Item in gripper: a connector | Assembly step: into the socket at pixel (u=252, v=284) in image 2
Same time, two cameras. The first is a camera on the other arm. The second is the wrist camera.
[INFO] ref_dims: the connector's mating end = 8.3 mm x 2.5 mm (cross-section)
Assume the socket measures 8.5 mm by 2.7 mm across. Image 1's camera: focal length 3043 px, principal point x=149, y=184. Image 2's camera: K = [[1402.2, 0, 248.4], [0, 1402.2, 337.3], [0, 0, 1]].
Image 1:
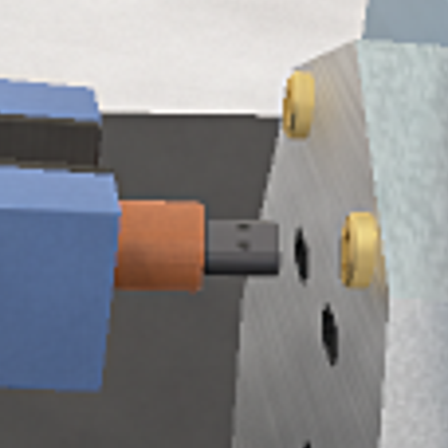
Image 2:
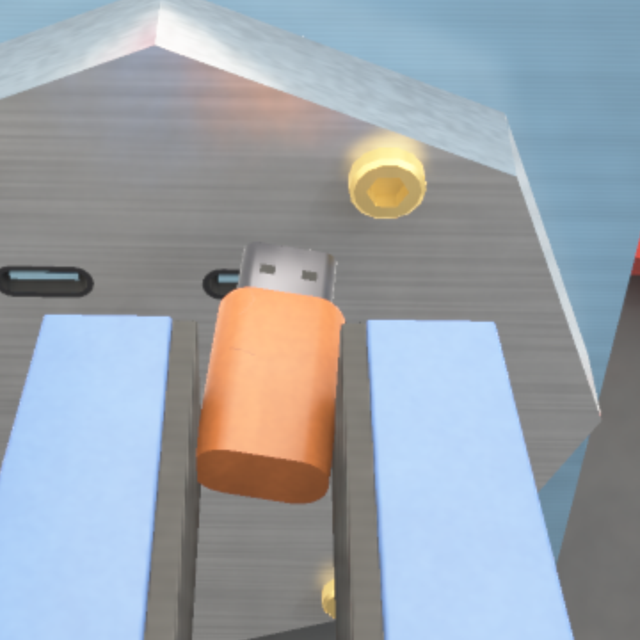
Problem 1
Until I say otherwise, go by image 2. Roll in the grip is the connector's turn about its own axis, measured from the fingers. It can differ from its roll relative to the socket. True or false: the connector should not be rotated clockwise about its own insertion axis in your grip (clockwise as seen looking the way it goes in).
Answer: True
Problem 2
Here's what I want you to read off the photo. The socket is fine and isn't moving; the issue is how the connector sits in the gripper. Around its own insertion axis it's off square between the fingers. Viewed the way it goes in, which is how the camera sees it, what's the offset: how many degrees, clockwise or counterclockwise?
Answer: 6 degrees clockwise
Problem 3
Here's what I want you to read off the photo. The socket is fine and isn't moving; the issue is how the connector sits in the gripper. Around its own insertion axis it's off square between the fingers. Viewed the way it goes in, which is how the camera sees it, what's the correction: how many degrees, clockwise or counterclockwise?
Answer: 6 degrees counterclockwise
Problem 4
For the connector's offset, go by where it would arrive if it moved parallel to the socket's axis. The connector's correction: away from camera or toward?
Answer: Away from the camera.
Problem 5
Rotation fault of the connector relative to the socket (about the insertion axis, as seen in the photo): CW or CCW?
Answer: CW
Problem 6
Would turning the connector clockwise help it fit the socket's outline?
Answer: No.
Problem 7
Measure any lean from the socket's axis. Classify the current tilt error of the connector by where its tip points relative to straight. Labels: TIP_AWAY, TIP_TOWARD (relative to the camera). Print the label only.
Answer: TIP_TOWARD
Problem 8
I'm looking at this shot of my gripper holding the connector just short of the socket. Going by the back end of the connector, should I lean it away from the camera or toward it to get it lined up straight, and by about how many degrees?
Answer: Toward the camera, 5°
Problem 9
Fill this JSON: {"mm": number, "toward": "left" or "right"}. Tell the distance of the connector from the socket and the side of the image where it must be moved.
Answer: {"mm": 3.4, "toward": "left"}
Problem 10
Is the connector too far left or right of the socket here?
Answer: right
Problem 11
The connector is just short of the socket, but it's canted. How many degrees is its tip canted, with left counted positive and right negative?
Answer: -5°
